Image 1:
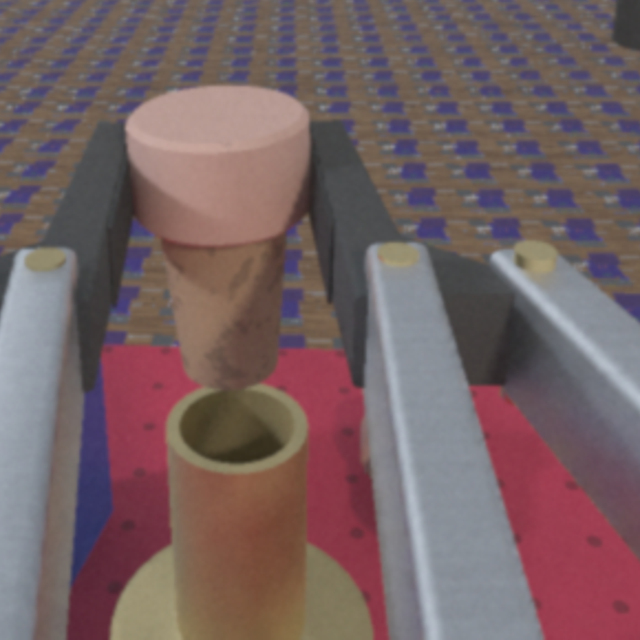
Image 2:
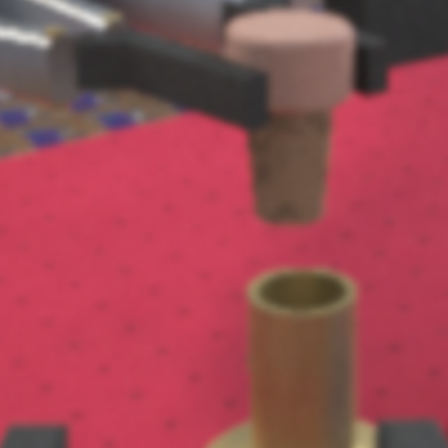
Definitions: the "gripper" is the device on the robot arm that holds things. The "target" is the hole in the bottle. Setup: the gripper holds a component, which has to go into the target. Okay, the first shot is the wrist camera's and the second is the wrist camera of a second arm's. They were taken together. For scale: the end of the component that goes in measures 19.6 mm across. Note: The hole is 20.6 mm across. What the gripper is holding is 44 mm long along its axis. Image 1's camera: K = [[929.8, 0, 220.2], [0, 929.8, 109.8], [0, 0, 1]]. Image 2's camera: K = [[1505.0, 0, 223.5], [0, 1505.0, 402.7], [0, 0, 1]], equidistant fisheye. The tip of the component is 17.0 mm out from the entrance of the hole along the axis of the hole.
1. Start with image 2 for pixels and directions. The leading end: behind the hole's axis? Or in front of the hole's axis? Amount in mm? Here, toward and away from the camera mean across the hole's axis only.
Behind, 4.9 mm

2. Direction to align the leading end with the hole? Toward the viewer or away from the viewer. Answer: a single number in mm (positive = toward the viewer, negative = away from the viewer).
4.9

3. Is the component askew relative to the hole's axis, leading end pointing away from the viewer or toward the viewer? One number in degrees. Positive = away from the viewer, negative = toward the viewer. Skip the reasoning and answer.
-1.0

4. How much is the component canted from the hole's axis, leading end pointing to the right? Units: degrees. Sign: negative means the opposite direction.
-1.1
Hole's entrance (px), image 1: (236, 424)
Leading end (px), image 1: (230, 361)
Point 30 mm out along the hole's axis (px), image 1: (233, 275)
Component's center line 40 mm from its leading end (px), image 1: (218, 136)
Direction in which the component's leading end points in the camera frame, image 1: [0.05, 0.94, 0.33]
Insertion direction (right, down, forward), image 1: [0.02, 0.94, 0.33]
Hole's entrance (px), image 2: (302, 290)
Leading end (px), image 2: (288, 213)
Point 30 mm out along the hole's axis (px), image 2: (300, 167)
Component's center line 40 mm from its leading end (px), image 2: (289, 42)
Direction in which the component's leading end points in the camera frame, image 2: [0.01, 0.88, 0.48]
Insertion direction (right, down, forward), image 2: [0.03, 0.87, 0.50]
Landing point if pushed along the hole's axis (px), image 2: (290, 281)
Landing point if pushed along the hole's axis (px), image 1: (232, 445)
